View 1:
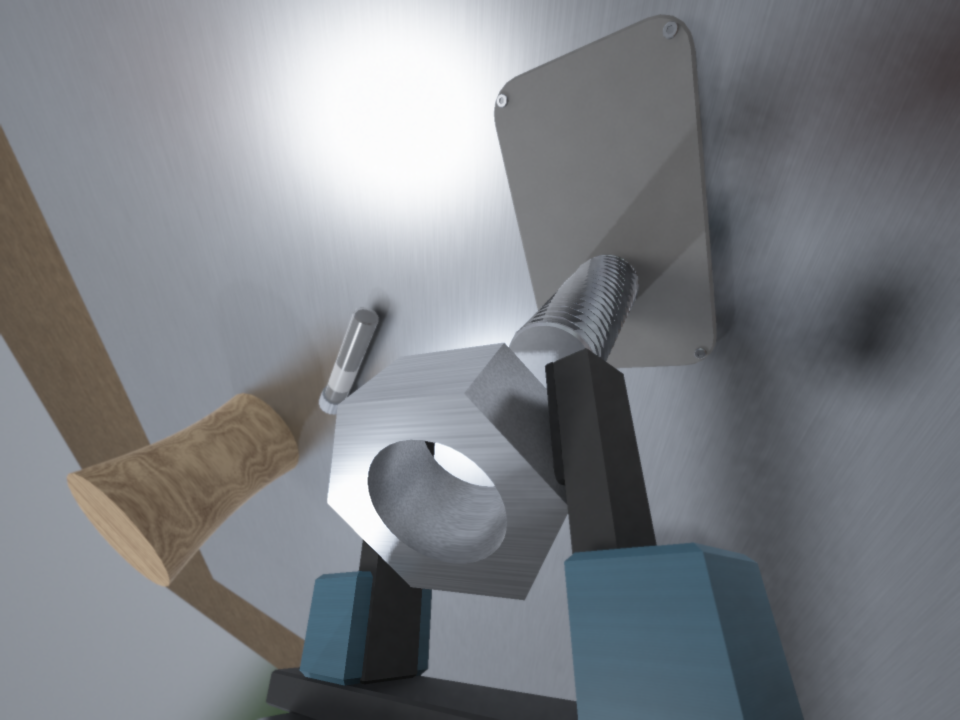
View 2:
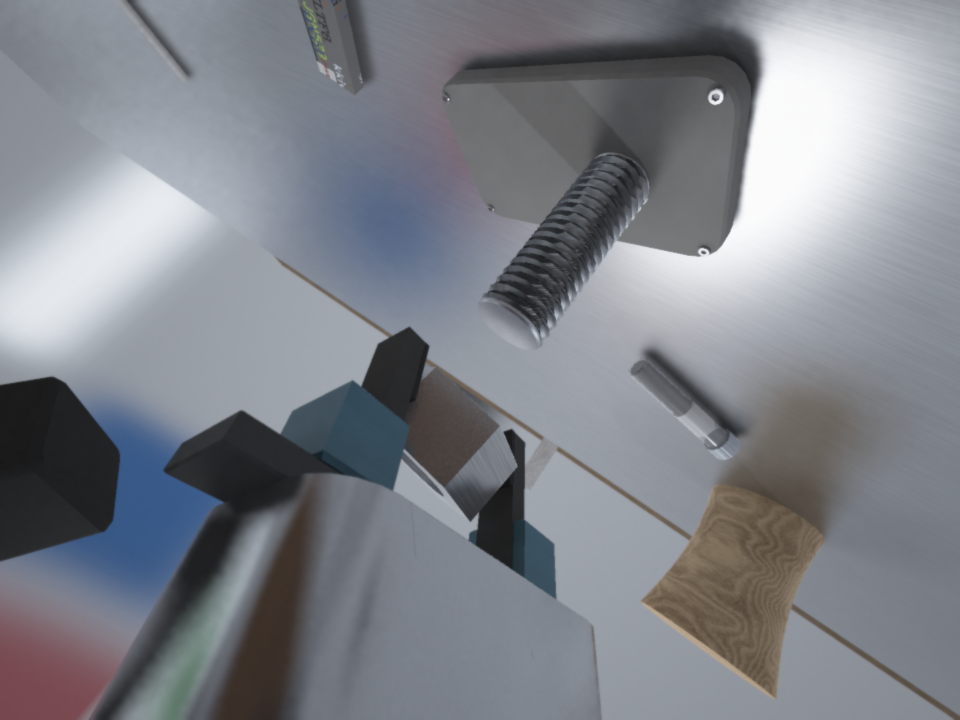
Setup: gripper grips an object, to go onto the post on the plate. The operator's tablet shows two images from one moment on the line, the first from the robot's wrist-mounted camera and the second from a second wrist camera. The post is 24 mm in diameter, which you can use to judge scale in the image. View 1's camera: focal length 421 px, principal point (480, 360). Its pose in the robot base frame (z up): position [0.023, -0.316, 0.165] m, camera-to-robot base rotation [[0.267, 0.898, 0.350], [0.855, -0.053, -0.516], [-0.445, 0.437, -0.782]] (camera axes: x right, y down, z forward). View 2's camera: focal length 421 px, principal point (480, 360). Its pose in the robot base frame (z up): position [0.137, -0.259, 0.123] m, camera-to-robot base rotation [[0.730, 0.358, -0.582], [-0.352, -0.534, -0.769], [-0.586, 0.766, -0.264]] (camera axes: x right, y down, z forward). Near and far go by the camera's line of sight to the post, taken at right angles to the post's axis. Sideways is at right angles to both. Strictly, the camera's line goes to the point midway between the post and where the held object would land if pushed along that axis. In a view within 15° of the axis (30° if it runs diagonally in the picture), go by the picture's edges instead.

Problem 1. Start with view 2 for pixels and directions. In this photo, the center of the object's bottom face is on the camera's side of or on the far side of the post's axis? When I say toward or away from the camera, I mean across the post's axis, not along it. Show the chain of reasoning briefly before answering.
View 2: leading end at (461, 413), post at (507, 326)
View 1: leading end at (475, 436), post at (549, 366)
Let g be the gap along the axis, d the offset away from view 2's camera, and s the offset to the right in view 2
s ≈ 4.7 mm
In view 2 it looks 28.4 mm out along the axis: 0.93 g + 0.36 d - 0.01 s = 28.4
In view 1 it looks -3.9 mm across the axis (right is positive): -0.99 d + 0.12 s = -3.9
Solving: g = 28.8 mm, d = 4.5 mm
Final answer: far side

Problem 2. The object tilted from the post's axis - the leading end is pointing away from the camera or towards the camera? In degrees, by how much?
5 deg away

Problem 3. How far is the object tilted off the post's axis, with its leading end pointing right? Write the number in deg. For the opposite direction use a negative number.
7
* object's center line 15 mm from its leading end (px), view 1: (446, 483)
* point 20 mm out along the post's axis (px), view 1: (519, 409)
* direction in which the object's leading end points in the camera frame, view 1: [0.33, -0.38, 0.86]
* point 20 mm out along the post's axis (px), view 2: (468, 378)
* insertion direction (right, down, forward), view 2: [0.59, -0.77, 0.26]
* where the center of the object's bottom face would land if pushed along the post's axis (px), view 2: (516, 340)
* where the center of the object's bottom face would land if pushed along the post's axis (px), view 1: (526, 371)
